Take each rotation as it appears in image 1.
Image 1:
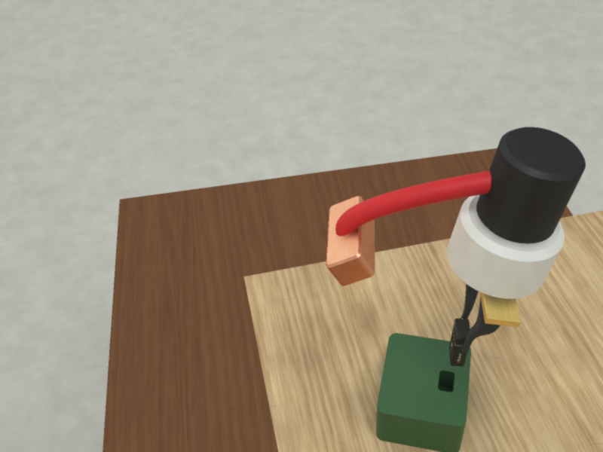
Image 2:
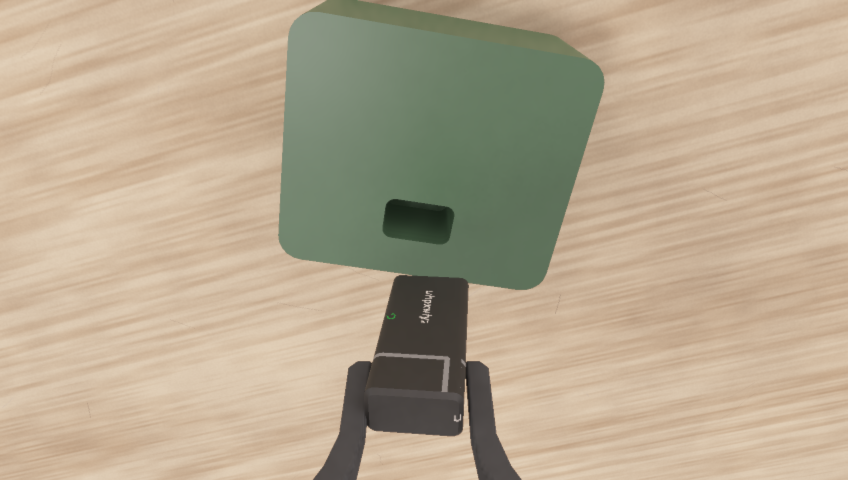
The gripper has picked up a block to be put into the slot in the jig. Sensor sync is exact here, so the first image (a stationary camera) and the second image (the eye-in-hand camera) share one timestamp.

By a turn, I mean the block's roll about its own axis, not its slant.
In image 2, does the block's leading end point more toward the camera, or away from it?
Away

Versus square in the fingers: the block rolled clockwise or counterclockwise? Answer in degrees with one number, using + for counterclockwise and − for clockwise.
0

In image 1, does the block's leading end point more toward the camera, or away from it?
Away
